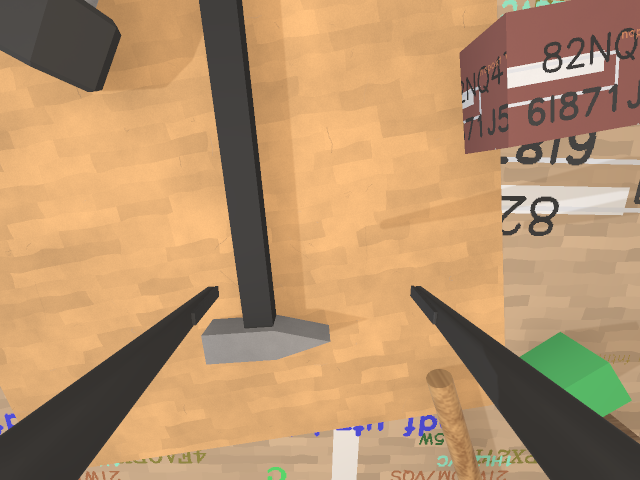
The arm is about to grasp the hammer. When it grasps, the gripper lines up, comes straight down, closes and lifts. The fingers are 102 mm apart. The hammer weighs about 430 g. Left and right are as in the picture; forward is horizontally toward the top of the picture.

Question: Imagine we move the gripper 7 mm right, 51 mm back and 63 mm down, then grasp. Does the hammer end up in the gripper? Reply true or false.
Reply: false
